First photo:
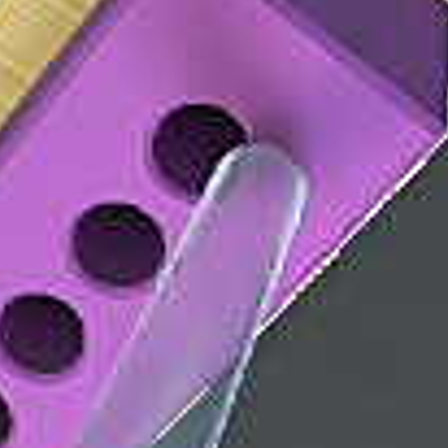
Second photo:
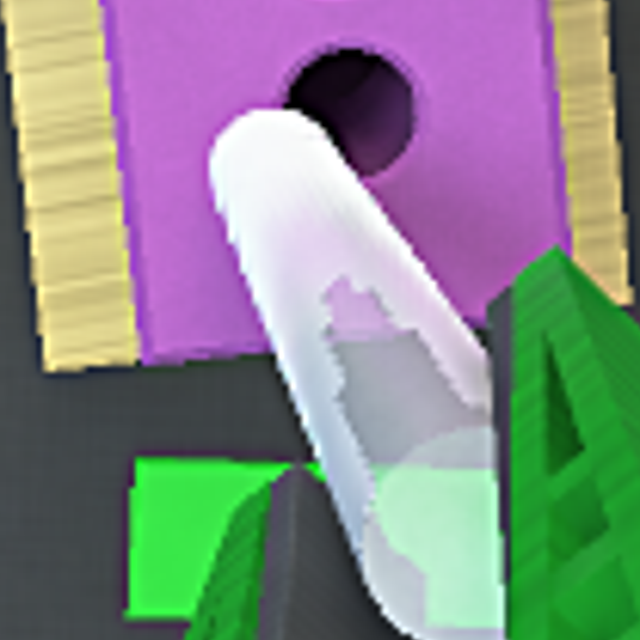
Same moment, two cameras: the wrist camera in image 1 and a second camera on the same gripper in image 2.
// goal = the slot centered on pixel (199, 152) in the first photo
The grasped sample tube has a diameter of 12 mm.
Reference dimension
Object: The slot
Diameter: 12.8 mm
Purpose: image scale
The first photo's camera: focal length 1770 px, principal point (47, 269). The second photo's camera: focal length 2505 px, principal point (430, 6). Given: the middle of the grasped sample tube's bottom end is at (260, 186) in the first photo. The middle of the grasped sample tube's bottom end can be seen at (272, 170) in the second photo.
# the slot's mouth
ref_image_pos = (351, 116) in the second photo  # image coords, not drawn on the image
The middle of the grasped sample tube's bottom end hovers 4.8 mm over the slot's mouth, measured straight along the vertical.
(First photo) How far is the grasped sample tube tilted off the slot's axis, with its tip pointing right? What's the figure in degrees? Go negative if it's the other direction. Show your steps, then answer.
Tip at (260, 186)
50 mm back along its center line: (185, 358)
If it were straight, that would be at (210, 376)
The difference has a component of 29.4 px left
At about 9.89 px/mm, that's 29.4 / 9.89 = 3.0 mm
Its back end leans asin(3.0 / 50) = 3° that way, so its tip points right
=> 3

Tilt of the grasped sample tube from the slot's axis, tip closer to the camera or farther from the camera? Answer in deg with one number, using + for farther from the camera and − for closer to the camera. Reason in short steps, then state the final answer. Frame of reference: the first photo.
Tip at (260, 186)
50 mm back along its center line: (185, 358)
If it were straight, that would be at (210, 376)
The difference has a component of 9.3 px closer to the camera
At about 8.55 px/mm, that's 9.3 / 8.55 = 1.1 mm
Its back end leans asin(1.1 / 50) = 1° that way, so its tip points farther from the camera
=> 1
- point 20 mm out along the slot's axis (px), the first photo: (177, 214)
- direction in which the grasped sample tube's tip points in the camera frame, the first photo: [0.26, -0.39, 0.88]
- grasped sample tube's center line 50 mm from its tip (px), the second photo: (338, 289)
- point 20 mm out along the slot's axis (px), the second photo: (365, 154)
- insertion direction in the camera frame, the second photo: [-0.10, -0.12, 0.99]
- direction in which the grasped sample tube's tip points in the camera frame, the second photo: [-0.16, -0.11, 0.98]
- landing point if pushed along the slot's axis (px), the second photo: (270, 160)
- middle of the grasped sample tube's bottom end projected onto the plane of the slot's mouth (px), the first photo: (264, 171)

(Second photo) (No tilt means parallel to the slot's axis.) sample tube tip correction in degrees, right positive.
4
